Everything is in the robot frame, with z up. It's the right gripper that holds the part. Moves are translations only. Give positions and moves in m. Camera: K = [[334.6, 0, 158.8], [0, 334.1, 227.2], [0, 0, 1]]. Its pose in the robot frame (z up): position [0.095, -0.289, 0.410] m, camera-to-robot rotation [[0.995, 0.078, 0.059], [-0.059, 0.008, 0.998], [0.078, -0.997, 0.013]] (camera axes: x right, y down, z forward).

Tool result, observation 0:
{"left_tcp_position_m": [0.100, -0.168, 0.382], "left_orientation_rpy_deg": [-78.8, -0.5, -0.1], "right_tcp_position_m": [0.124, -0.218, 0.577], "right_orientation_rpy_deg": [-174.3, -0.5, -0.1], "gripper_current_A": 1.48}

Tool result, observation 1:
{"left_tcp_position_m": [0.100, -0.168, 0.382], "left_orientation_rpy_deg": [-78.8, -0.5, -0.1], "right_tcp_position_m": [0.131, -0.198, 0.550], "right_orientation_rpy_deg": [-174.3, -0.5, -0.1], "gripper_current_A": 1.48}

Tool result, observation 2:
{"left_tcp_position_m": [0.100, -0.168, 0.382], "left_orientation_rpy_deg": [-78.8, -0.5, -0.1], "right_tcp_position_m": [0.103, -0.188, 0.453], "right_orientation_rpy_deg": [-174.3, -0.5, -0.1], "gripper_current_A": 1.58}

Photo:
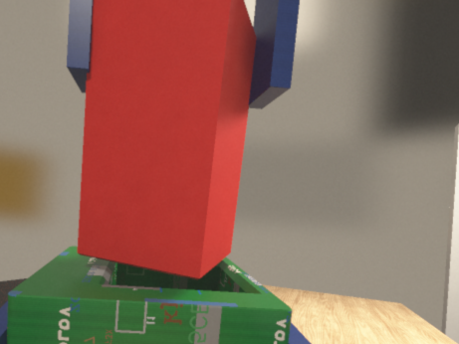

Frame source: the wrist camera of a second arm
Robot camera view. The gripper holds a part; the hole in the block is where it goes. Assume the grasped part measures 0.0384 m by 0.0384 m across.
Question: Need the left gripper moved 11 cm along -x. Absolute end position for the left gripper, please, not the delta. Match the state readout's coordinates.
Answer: [-0.010, -0.168, 0.382]
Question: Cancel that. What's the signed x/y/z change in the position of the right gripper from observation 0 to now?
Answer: [-0.021, 0.030, -0.124]
